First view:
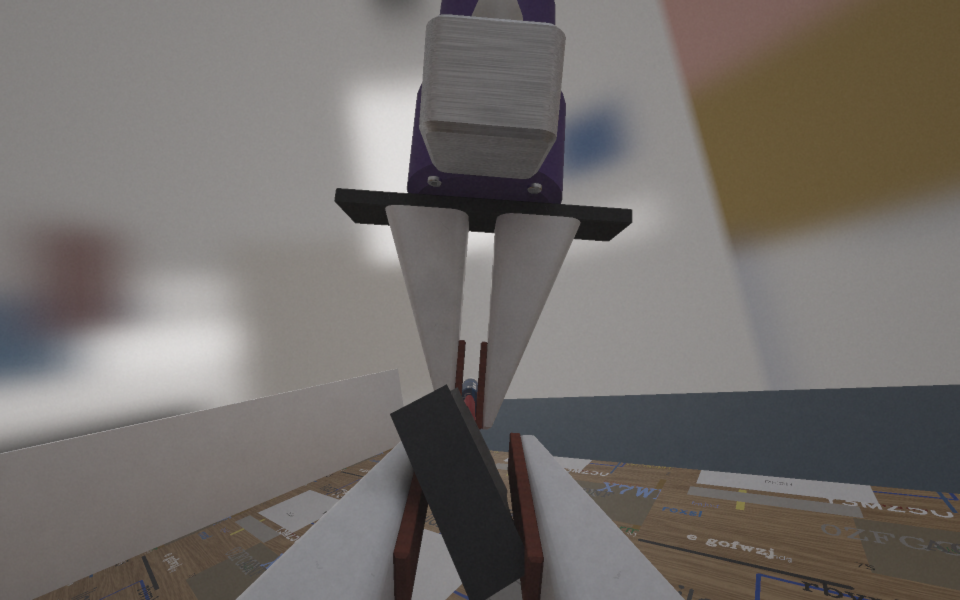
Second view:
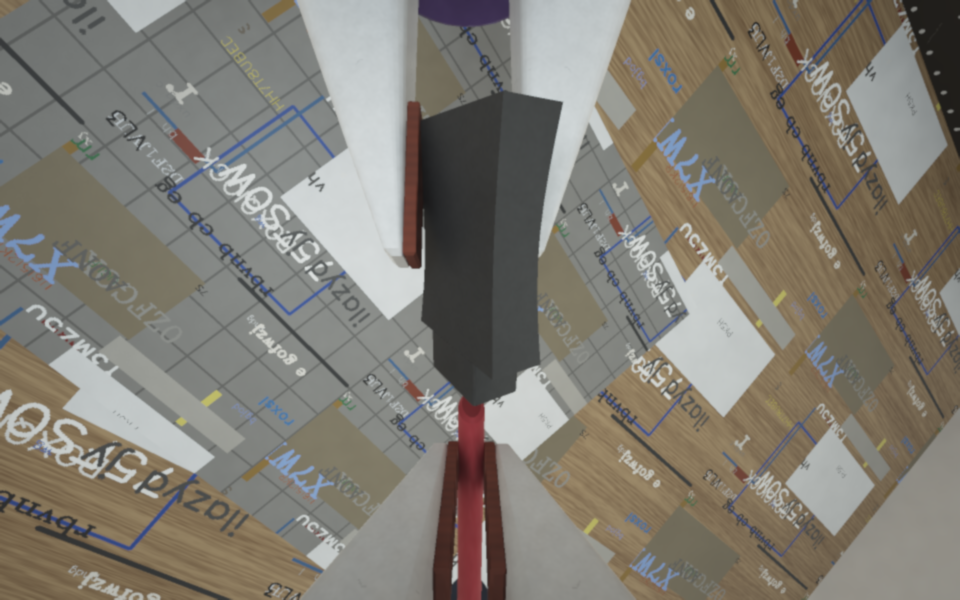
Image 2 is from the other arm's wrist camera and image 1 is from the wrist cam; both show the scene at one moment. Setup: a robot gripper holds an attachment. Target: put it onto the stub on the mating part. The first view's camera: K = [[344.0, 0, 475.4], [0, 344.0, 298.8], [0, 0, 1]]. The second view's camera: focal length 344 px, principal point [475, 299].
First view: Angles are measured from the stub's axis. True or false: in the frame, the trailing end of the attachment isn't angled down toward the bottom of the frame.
True

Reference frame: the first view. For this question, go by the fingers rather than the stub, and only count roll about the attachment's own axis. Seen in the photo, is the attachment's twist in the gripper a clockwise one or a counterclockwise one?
It's a counterclockwise twist.

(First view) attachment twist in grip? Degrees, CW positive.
-29°

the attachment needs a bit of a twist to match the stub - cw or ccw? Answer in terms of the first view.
cw

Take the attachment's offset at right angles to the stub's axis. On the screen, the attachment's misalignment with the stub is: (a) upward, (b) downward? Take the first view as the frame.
(a) upward

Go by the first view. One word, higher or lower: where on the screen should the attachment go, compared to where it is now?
lower

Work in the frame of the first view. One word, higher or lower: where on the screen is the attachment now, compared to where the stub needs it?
higher
